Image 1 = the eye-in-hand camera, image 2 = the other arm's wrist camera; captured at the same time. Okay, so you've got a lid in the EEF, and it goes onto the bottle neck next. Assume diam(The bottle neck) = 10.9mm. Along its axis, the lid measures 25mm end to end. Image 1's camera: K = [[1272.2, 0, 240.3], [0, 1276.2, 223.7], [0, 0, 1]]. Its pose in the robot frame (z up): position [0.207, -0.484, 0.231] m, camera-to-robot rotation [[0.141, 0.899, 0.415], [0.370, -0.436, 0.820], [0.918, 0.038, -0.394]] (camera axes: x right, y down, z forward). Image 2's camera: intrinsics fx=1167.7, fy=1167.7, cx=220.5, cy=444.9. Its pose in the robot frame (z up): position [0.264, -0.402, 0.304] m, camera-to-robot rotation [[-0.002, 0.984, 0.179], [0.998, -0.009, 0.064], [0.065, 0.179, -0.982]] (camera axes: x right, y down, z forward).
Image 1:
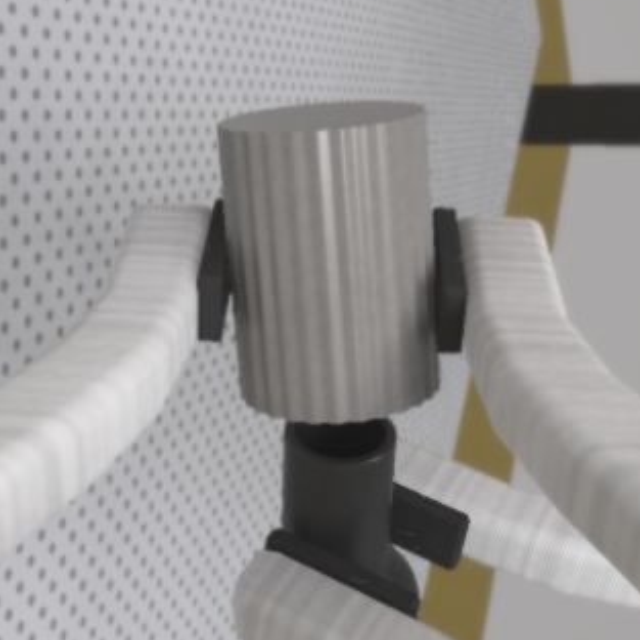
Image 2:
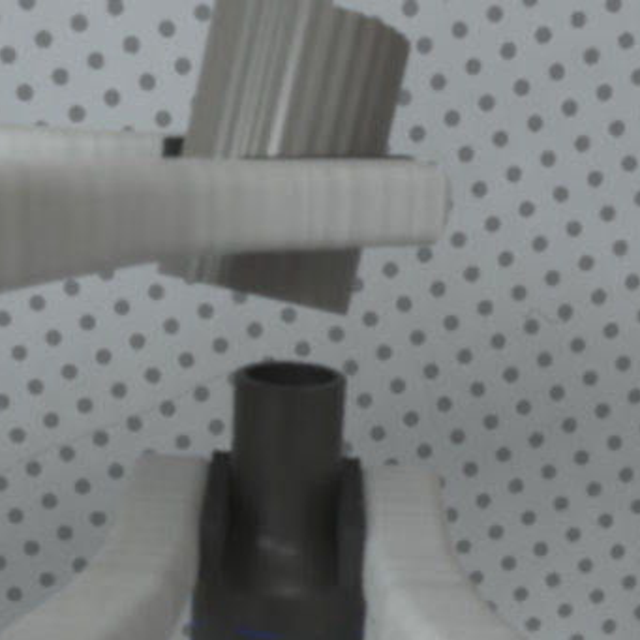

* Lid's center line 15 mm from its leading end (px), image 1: [328, 224]
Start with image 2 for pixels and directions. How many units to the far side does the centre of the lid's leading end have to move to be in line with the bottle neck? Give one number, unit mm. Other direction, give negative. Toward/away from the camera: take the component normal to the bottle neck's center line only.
1
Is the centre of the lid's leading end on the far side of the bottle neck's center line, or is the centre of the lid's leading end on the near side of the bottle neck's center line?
Near side
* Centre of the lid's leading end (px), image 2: [251, 294]
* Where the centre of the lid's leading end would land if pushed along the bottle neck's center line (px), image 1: [336, 456]
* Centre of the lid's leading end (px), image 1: [340, 386]
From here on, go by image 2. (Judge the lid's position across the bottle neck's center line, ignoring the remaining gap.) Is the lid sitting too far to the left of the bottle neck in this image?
Yes
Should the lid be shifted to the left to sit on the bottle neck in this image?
No
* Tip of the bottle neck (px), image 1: [340, 429]
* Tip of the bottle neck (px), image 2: [290, 374]
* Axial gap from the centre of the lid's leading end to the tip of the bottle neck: 8 mm
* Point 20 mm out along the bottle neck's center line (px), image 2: [301, 161]
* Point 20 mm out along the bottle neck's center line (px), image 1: [349, 246]
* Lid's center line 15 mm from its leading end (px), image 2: [288, 133]
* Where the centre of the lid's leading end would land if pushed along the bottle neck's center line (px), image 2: [248, 376]
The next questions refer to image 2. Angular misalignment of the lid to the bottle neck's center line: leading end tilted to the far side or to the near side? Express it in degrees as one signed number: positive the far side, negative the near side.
-12
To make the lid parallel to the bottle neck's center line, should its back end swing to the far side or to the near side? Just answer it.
Near side
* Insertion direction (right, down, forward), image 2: [-0.03, 0.95, 0.32]
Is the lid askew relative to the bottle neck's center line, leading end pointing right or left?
Left
